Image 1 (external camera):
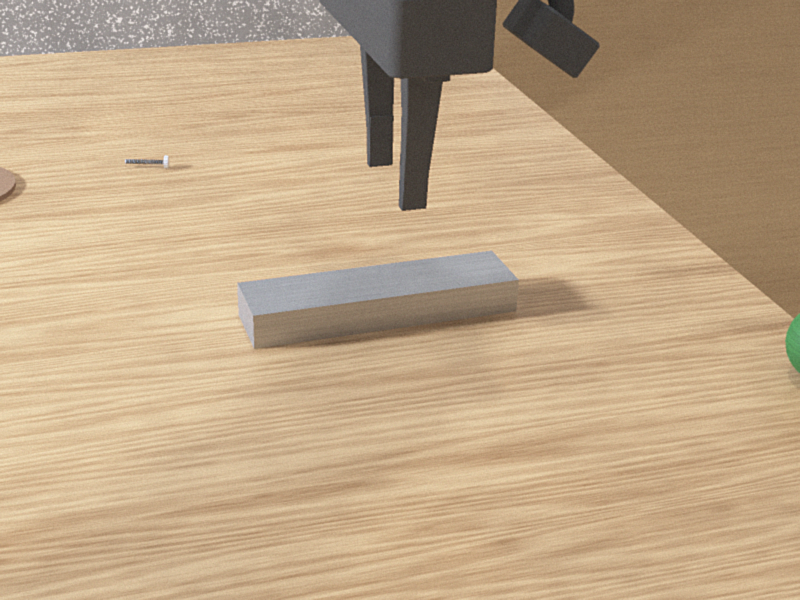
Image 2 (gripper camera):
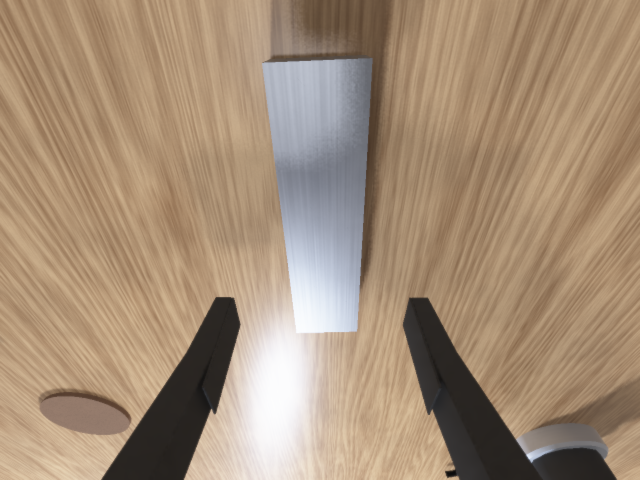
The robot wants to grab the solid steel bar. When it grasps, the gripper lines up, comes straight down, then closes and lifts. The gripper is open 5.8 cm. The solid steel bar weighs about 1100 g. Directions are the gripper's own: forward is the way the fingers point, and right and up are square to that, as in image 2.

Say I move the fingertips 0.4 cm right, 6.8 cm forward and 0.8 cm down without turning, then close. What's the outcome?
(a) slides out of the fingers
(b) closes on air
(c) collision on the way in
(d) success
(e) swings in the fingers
d

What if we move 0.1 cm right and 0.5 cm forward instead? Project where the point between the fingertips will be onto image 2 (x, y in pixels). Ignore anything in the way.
(323, 301)

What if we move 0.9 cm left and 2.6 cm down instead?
(299, 356)

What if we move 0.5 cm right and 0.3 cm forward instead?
(335, 304)

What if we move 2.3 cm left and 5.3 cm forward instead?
(274, 228)
